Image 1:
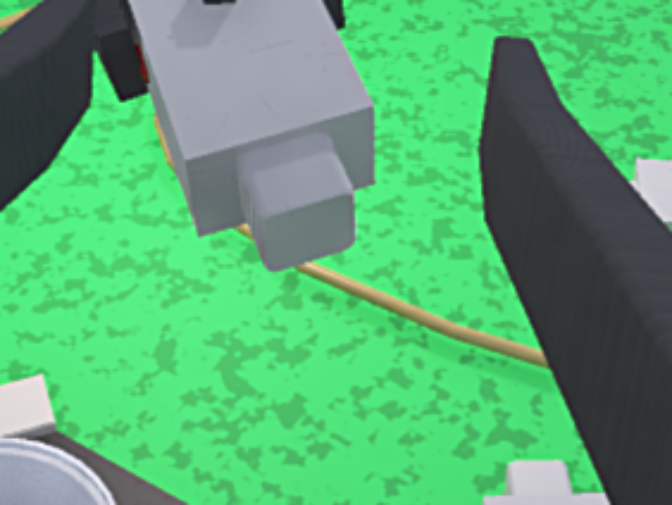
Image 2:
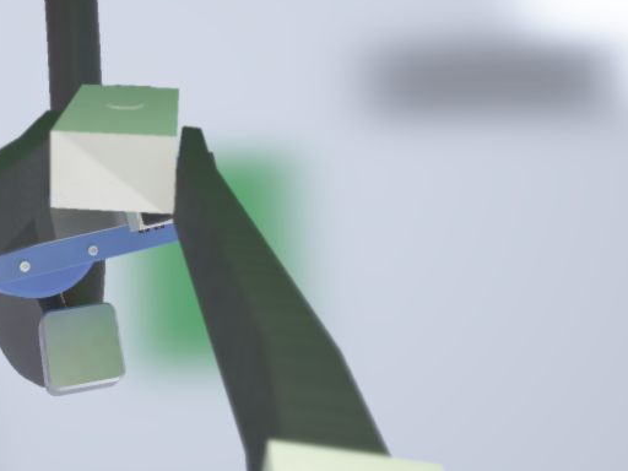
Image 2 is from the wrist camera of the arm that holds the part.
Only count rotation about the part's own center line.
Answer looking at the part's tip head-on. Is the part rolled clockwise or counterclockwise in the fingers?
clockwise
